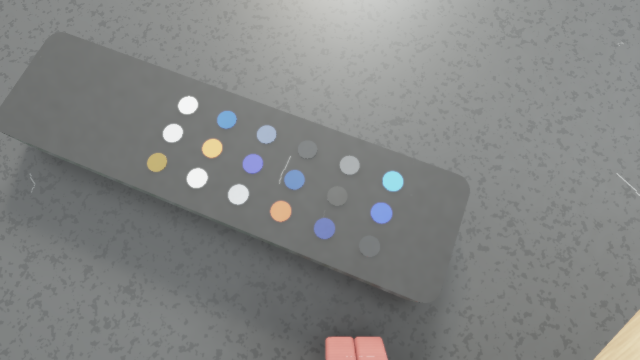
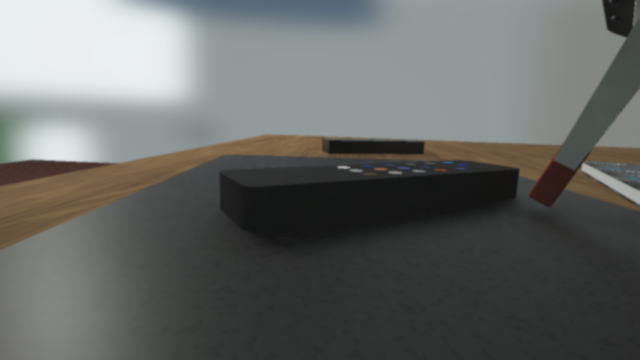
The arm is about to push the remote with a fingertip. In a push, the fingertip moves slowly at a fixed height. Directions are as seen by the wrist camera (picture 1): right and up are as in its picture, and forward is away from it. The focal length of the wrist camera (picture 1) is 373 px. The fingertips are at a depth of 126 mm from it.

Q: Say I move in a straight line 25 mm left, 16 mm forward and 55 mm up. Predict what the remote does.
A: It slides, and turns counterclockwise by about 15° (seen from above).

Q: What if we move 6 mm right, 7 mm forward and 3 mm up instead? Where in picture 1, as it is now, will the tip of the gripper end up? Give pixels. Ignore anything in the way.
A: (367, 333)
